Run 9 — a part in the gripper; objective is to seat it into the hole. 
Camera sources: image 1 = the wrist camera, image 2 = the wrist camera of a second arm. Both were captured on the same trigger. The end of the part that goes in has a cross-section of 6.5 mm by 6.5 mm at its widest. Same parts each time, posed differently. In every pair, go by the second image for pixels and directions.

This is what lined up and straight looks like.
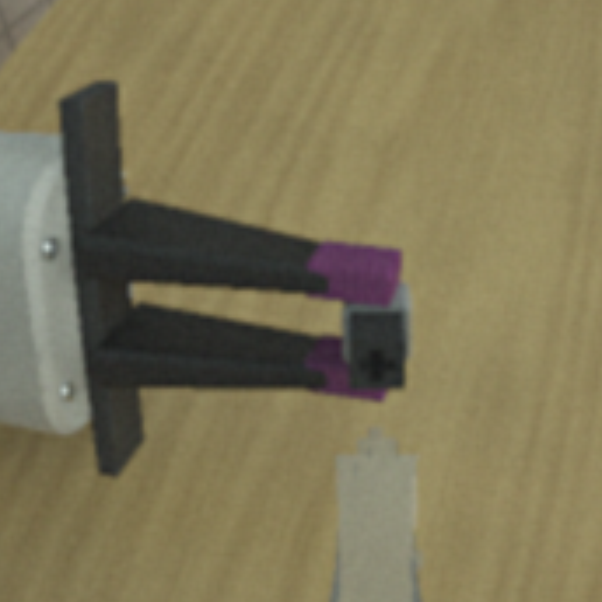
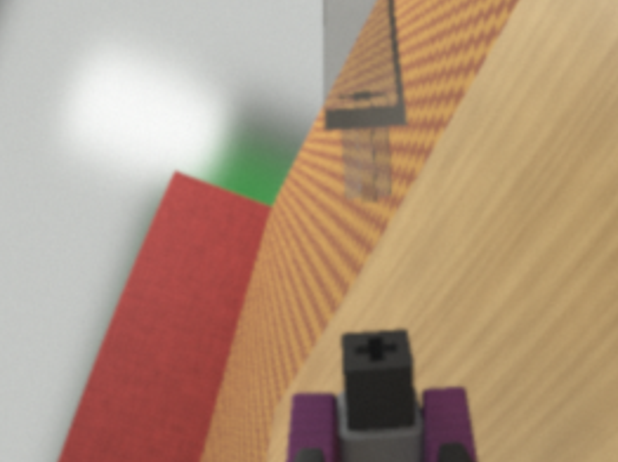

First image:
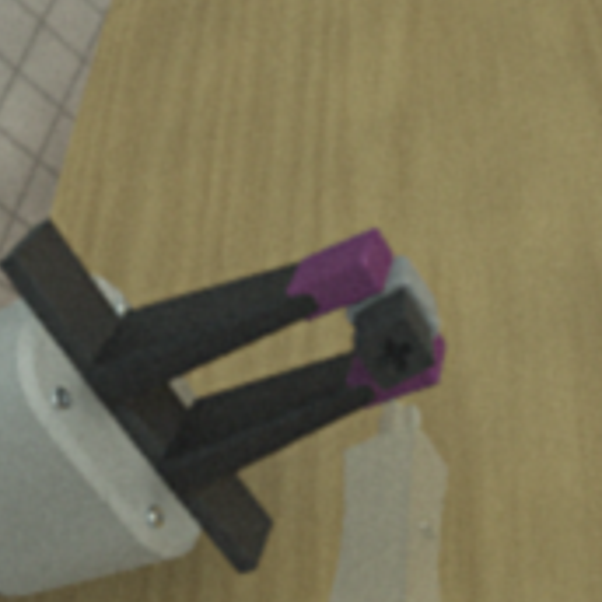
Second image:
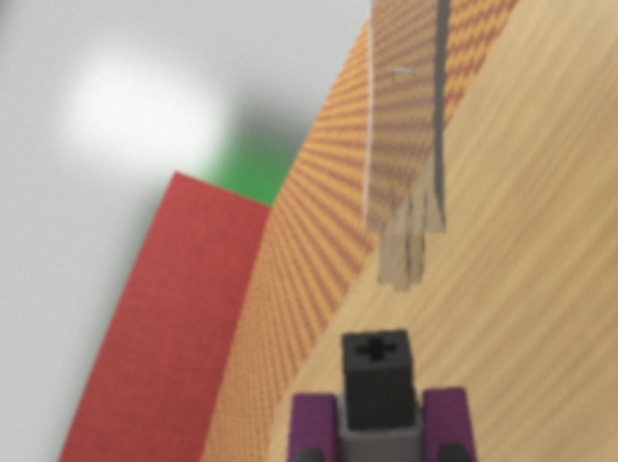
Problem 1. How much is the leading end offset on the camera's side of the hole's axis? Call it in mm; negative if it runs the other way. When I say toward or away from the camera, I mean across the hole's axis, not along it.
1
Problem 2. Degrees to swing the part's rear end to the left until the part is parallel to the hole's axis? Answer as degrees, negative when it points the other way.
3.2
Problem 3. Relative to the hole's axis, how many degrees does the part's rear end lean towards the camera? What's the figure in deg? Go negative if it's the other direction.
5.5
